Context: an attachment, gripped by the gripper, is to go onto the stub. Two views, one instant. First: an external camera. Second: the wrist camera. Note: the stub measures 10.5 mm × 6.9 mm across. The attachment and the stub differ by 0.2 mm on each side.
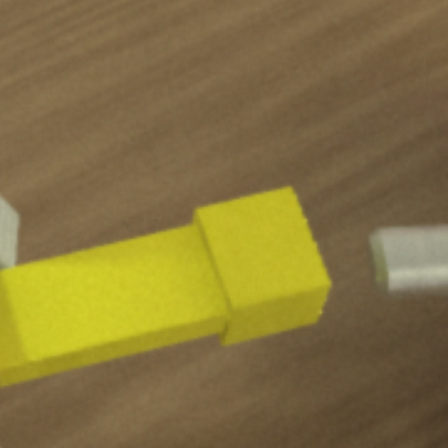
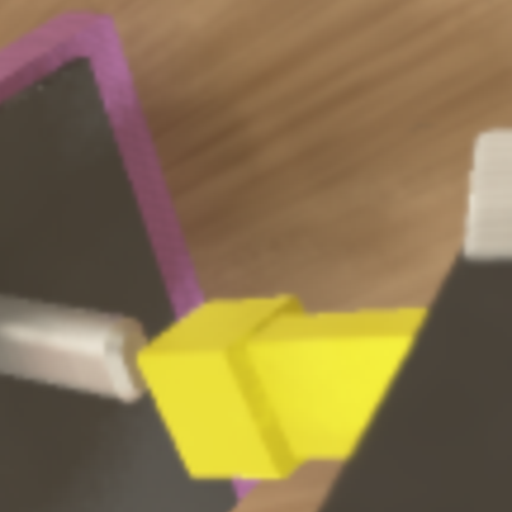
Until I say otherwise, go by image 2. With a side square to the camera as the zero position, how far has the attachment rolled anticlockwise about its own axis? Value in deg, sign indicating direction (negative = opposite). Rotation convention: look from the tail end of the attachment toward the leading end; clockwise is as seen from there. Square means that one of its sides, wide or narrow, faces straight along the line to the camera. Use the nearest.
+31
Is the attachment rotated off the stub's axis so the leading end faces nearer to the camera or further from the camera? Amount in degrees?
9° further
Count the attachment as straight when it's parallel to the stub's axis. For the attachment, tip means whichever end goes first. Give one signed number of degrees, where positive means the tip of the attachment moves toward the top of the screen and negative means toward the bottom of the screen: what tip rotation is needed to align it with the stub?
8
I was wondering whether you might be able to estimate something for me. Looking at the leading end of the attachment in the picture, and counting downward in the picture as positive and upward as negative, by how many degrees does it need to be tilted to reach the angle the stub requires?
-8°
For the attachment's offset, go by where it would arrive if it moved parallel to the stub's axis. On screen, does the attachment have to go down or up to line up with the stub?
Up
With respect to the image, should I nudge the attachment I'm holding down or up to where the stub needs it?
up
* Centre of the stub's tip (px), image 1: (371, 263)
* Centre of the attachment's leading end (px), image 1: (304, 254)
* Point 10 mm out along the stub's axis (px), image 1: (303, 267)
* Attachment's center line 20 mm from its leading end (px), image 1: (175, 285)
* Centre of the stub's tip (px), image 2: (138, 361)
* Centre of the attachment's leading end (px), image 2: (199, 388)
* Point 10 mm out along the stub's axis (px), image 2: (201, 373)
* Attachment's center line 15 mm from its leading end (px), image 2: (290, 386)
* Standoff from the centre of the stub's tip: 9.6 mm
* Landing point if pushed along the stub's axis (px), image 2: (139, 375)
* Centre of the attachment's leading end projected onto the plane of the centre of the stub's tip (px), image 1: (369, 250)
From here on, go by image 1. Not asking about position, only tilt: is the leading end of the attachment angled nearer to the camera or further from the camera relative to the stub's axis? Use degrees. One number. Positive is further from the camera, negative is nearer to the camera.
+7
